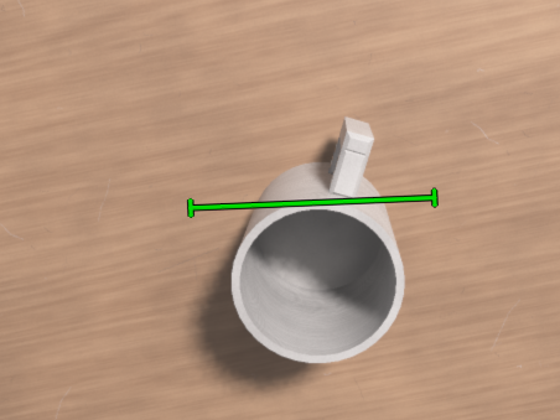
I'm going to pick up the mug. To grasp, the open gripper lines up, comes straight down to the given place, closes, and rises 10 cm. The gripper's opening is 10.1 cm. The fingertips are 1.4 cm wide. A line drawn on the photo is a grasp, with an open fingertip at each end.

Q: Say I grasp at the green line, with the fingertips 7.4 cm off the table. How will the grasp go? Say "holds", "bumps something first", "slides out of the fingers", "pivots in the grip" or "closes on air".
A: slides out of the fingers
